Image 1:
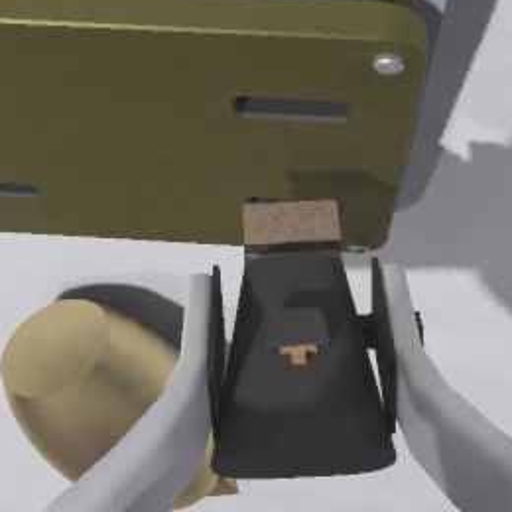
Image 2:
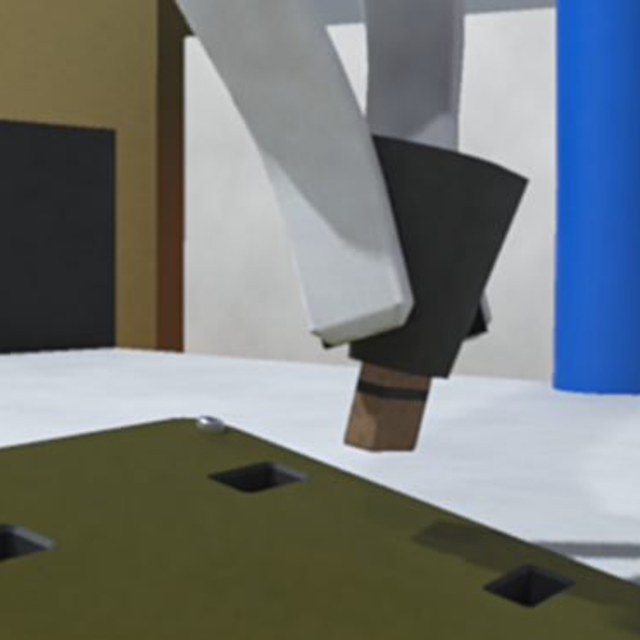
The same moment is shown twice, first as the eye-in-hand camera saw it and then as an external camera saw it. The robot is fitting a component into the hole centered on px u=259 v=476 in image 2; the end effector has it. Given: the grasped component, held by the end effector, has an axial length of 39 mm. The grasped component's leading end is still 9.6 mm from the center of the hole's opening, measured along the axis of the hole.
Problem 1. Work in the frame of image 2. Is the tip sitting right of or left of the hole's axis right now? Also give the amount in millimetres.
right, 14 mm

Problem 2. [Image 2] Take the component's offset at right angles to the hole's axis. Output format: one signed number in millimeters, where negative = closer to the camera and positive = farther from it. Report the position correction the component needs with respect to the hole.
6

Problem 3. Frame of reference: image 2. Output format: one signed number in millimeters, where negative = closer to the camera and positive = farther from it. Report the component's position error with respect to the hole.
-6

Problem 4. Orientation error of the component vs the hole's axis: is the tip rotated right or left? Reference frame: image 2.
right

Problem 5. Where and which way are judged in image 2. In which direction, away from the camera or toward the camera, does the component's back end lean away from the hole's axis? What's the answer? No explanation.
away
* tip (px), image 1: [290, 207]
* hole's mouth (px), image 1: [292, 109]
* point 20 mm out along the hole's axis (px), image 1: [283, 236]
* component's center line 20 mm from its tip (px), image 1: [296, 329]
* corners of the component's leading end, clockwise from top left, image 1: [245, 203], [334, 199], [334, 210], [246, 214]
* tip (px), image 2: [379, 448]
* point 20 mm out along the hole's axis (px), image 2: [296, 336]
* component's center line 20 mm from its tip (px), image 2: [415, 299]
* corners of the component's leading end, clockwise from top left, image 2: [343, 444], [388, 444], [413, 452], [370, 452]
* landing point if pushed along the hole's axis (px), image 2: [360, 516]
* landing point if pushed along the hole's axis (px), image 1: [294, 152]
